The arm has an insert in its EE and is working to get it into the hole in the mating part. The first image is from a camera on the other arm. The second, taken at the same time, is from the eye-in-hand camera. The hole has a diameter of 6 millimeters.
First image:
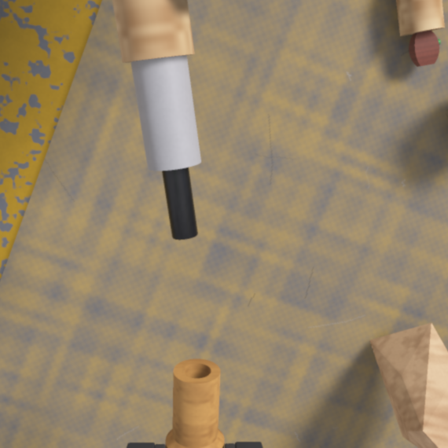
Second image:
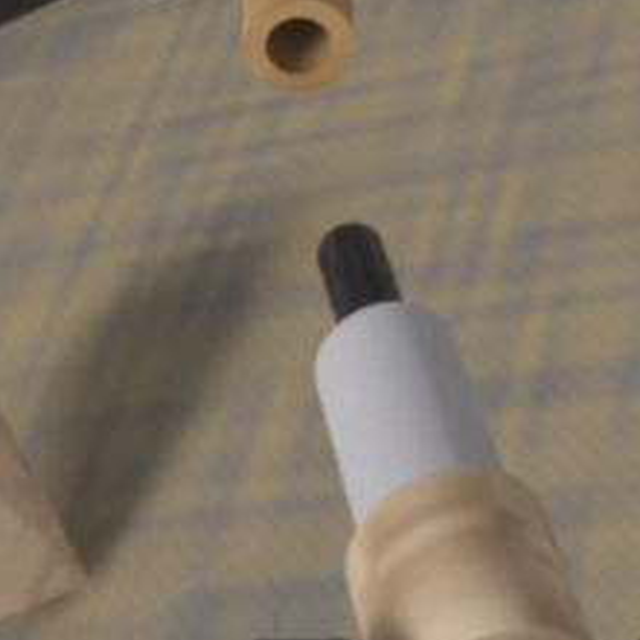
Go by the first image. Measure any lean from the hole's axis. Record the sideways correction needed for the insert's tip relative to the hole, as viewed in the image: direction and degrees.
Left, 9°
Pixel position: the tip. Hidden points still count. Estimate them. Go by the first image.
[185, 236]
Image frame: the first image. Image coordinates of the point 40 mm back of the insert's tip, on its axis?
[154, 29]
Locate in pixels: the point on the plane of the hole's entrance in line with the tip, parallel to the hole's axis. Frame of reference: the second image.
[341, 55]
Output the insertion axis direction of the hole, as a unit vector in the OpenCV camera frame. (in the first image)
[-0.05, 0.96, 0.29]
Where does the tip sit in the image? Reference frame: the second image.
[349, 249]
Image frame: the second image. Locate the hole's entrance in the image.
[298, 46]
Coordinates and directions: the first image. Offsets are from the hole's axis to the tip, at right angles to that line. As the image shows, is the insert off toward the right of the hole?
No
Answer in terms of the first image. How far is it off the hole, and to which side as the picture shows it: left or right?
3.0 mm to the left
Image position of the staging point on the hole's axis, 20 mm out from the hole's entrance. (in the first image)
[199, 283]
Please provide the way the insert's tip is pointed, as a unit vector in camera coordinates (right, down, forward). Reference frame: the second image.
[-0.30, -0.41, 0.86]
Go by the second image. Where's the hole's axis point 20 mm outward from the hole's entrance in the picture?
[299, 173]
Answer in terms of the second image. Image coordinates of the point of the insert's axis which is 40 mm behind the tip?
[466, 606]
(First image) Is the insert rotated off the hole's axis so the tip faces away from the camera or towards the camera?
towards
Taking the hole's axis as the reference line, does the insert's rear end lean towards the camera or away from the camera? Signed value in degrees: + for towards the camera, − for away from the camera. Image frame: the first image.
-2
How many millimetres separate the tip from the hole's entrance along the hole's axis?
29.1 mm
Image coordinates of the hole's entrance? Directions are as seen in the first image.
[196, 370]
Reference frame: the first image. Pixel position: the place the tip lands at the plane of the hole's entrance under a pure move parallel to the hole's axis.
[182, 364]
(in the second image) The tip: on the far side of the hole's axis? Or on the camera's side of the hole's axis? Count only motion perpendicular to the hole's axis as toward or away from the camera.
far side
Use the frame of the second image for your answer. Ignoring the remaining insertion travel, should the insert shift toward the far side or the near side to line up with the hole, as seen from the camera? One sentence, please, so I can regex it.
It should shift toward the near side.
